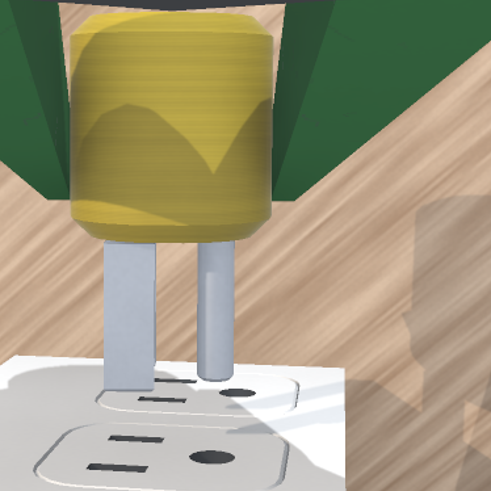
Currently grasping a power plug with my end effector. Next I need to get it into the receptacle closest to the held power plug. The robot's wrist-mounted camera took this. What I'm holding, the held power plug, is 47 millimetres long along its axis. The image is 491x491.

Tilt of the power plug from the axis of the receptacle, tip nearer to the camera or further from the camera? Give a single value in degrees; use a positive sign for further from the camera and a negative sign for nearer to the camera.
1
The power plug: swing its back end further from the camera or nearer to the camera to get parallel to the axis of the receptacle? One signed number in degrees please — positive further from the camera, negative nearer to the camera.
1
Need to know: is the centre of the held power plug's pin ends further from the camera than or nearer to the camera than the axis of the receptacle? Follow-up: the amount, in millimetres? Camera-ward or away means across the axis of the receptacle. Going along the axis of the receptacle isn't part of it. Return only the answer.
Further, 3.9 mm
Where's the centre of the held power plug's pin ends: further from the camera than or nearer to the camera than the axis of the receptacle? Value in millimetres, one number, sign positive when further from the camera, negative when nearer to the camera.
3.9
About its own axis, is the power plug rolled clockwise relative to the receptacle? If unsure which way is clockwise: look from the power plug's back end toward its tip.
No
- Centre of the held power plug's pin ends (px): x=170, y=378
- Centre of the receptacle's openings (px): x=166, y=454
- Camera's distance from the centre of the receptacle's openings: 14.5 cm
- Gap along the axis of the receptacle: 9.0 mm
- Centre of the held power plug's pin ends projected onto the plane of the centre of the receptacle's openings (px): x=169, y=445
